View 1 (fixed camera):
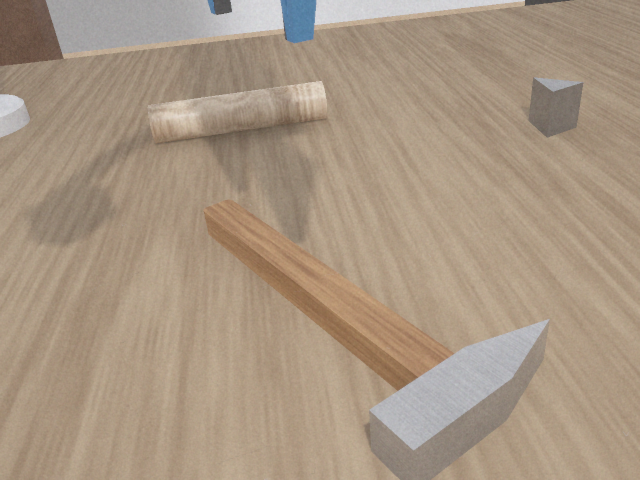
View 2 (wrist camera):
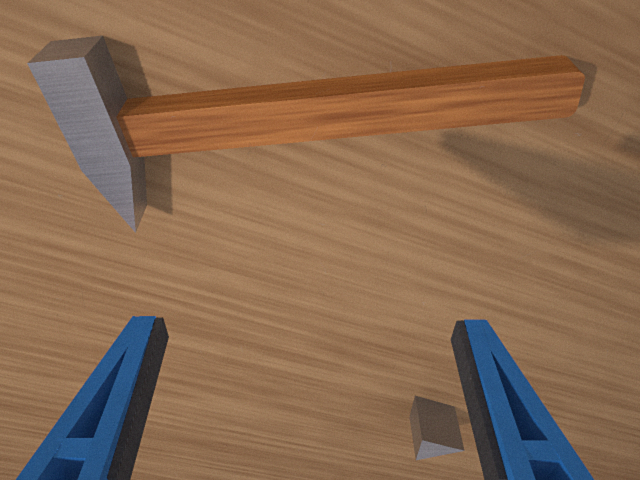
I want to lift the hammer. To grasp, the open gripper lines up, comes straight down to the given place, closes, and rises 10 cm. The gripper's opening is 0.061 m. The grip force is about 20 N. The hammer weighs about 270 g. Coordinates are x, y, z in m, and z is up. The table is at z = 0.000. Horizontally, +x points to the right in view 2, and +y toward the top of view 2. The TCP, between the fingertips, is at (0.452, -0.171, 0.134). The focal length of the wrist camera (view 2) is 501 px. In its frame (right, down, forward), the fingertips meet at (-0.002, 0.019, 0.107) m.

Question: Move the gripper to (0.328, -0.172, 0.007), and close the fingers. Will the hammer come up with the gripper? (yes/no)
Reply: no
